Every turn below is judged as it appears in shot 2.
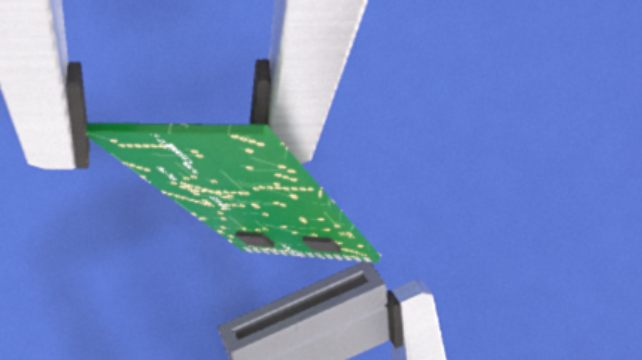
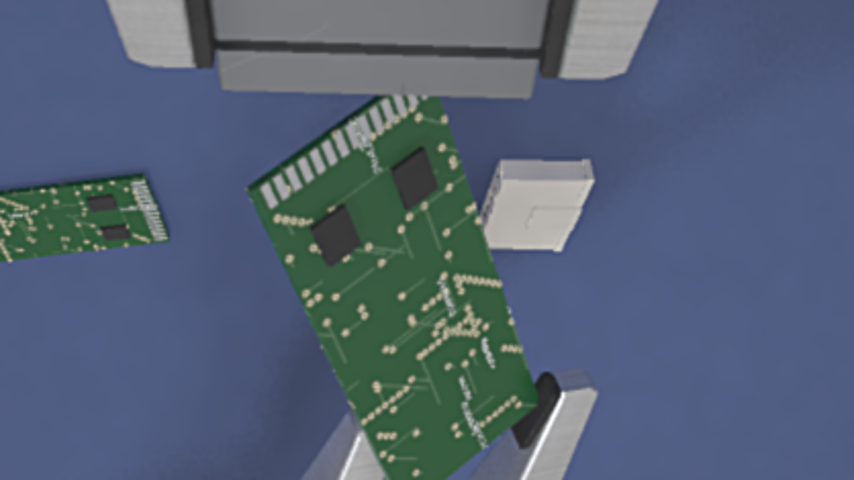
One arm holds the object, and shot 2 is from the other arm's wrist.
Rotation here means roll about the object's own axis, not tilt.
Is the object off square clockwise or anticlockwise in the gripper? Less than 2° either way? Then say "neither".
Anticlockwise

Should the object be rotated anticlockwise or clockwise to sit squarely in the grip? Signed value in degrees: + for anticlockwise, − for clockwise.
-12
